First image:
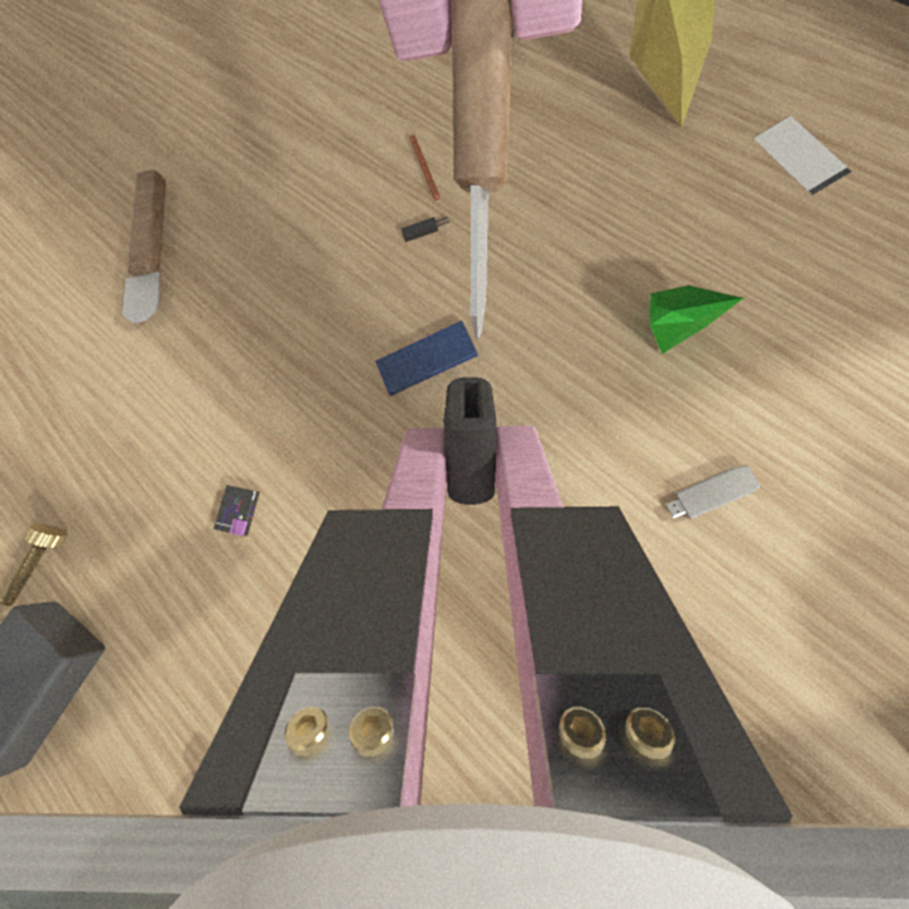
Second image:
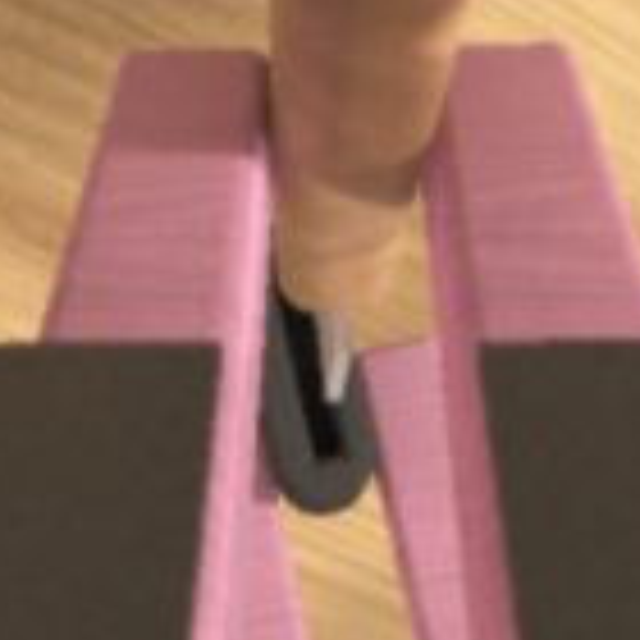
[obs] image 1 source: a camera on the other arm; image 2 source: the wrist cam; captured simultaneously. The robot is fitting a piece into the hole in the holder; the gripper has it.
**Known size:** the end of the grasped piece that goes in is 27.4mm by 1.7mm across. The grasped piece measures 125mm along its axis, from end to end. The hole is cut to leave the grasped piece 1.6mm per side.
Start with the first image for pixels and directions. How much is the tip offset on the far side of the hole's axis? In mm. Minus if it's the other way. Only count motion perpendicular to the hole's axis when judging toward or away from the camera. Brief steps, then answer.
Tip at [478, 335], hole at [471, 396]
Gap along the axis ≈ 18.7 mm
Pushed straight in, it lands at [479, 393]
Its miss has a component of 2.7 px farther from the camera
Scale that way ≈ 1.18 px/mm
Offset = 2.7 / 1.18 = 2.3 mm
So: 2.3
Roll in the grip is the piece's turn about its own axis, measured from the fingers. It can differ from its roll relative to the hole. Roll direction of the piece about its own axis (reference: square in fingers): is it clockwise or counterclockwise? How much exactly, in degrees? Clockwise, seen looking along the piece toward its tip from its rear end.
counterclockwise, 5°
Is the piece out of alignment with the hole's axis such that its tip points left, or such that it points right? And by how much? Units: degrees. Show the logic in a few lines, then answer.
Tip at [478, 335]
50 mm back along its center line: [481, 128]
If it were straight, that would be at [477, 126]
The difference has a component of 4.5 px right
At about 4.12 px/mm, that's 4.5 / 4.12 = 1.1 mm
Its rear end leans asin(1.1 / 50) = 1° that way, so its tip points left
So: left, 1°
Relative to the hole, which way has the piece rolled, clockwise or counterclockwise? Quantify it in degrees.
clockwise, 7°
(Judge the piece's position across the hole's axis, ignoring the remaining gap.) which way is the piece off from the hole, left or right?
right
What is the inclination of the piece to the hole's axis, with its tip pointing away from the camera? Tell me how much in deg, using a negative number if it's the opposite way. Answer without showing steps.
-2
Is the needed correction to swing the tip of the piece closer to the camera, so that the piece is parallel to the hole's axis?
no
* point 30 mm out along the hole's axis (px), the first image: [469, 297]
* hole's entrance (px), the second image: [305, 353]
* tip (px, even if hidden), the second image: [320, 309]
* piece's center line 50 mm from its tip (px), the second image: [334, 197]
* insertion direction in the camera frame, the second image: [0.04, 0.33, 0.94]
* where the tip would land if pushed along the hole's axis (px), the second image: [318, 334]
